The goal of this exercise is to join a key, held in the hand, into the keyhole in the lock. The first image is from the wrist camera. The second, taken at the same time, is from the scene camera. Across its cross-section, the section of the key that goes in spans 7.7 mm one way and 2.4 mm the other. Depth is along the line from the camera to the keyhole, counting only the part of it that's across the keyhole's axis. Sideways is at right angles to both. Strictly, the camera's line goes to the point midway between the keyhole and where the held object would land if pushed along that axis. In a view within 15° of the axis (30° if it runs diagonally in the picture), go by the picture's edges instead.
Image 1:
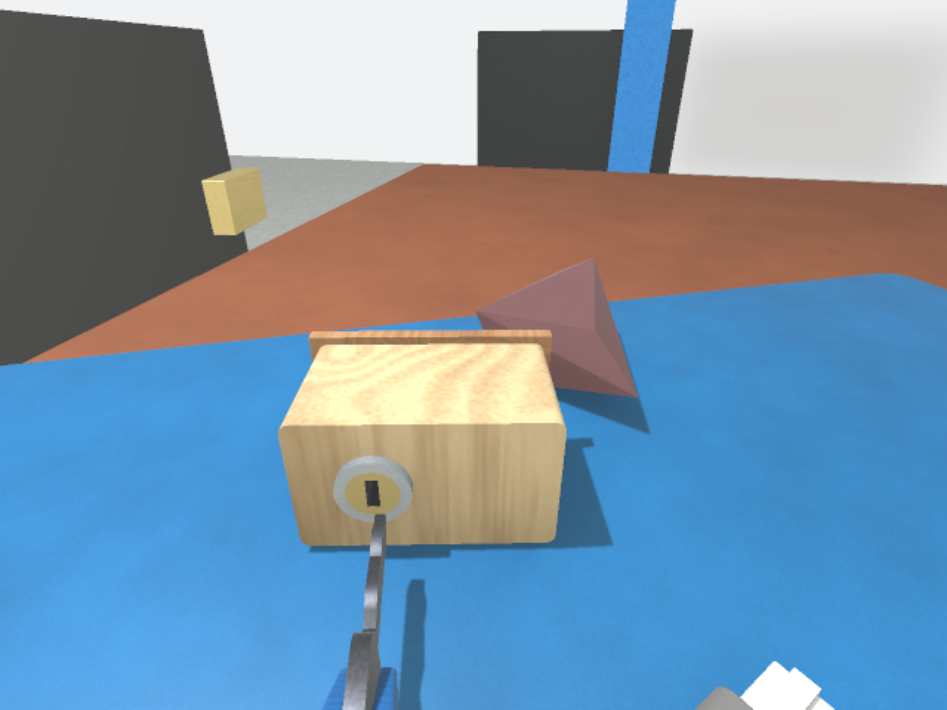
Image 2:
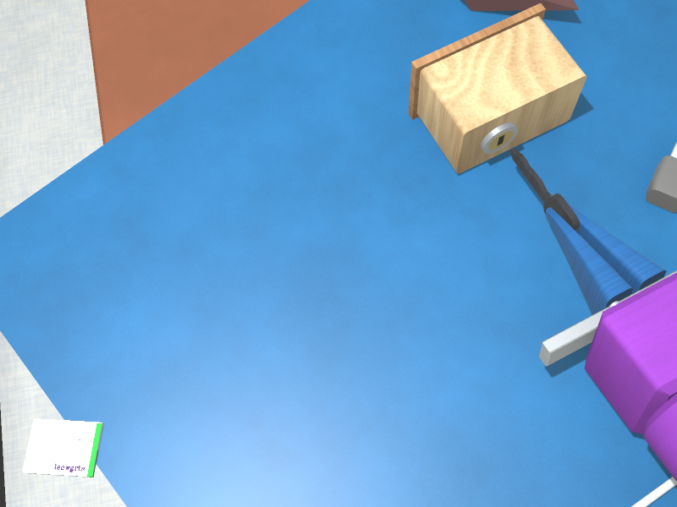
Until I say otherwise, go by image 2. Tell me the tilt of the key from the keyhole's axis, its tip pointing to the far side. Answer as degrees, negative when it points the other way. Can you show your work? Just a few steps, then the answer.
If it were straight, the key would be seen about 68° from end-on
It's seen about 74° from end-on
Its rear end leans 74 - 68 = 6° to the far side, so its tip points to the near side
So: -6
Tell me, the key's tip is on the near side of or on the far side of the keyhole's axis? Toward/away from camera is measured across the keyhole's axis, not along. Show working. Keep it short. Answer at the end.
Image 2: tip at (512, 149), keyhole at (500, 140)
Image 1: tip at (380, 517), keyhole at (372, 494)
Let g be the gap along the axis, d the offset away from image 2's camera, and s the offset to the right in image 2
s ≈ 2.0 mm
In image 2 it looks 6.8 mm out along the axis: 0.92 g + 0.38 d = 6.8
In image 1 it looks 2.9 mm across the axis (right is positive): 0.62 d + 0.79 s = 2.9
Solving: g = 6.5 mm, d = 2.1 mm
So: far side
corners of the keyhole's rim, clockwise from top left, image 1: (364, 480), (377, 480), (380, 506), (367, 506)
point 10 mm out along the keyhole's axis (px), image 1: (366, 525)
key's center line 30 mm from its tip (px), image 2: (548, 198)
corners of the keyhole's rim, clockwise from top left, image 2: (499, 137), (504, 134), (502, 143), (496, 146)
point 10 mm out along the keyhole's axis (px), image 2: (511, 156)
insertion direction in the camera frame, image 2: [-0.46, -0.81, 0.37]
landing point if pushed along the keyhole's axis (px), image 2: (505, 139)
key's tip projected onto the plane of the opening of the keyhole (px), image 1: (384, 497)
